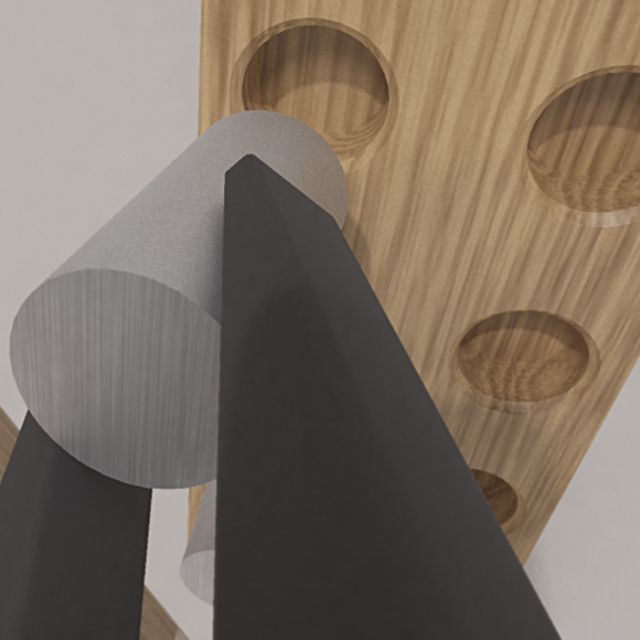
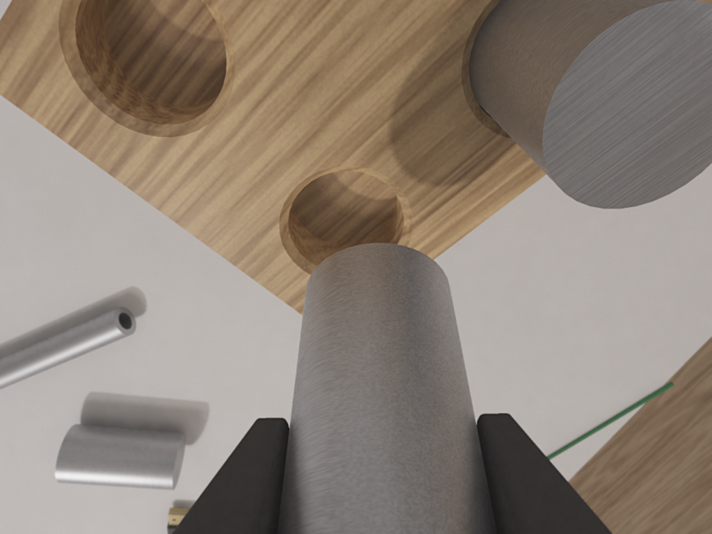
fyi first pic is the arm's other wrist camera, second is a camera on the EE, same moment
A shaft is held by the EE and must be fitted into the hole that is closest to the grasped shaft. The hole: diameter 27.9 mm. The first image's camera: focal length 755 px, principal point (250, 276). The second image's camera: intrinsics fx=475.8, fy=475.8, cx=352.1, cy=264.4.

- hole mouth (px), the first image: (312, 103)
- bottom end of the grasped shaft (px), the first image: (264, 193)
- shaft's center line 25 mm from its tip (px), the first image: (215, 263)
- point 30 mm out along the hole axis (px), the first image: (282, 186)
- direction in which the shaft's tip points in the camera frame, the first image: [0.28, -0.47, 0.84]
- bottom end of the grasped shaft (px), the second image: (377, 297)
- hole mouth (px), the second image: (346, 229)
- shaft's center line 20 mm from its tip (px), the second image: (380, 389)
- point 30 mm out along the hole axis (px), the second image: (352, 309)
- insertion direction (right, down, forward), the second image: [-0.05, -0.56, 0.83]
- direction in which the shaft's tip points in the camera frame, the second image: [0.01, -0.68, 0.73]
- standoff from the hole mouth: 27 mm
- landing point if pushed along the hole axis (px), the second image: (367, 227)
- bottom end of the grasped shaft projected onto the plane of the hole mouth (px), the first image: (293, 119)

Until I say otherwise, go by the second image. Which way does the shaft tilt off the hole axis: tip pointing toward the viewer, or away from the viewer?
toward

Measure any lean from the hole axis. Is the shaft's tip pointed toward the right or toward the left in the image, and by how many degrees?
Toward the right, 4°

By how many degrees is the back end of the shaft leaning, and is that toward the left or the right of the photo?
4°, toward the left.

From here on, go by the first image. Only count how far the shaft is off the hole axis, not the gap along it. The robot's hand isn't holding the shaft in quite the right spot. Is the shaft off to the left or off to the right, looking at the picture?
It's off to the left.

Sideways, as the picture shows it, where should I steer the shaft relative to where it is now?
Further right

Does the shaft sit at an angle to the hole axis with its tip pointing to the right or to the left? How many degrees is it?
right, 6°

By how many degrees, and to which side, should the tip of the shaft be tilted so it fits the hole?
6° to the left
